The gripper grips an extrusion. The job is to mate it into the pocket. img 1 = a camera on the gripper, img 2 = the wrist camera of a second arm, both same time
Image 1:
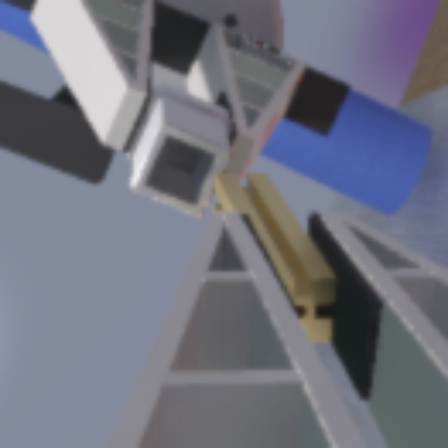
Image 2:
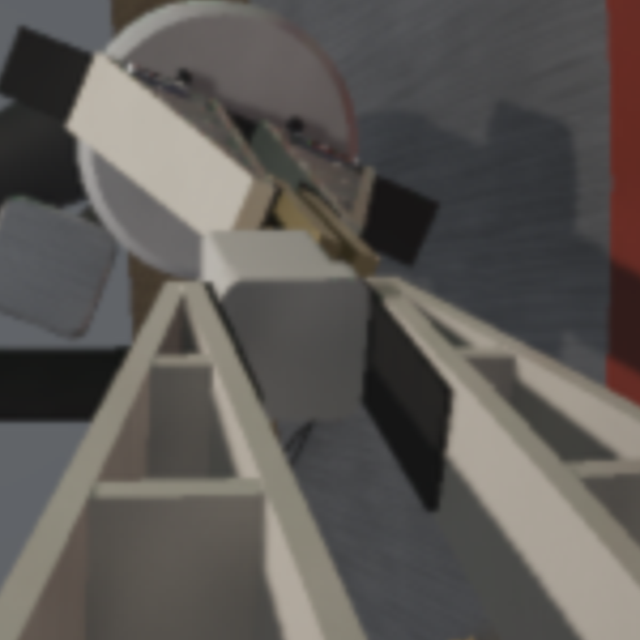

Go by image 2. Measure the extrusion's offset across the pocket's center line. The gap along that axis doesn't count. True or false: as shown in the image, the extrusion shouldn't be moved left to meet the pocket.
False
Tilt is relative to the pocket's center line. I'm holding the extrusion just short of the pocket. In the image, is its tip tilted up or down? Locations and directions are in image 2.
Up
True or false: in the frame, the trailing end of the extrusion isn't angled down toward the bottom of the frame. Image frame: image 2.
False
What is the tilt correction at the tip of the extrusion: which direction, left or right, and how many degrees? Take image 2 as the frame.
Right, 3°
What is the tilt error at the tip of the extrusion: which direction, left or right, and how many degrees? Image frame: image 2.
Left, 3°
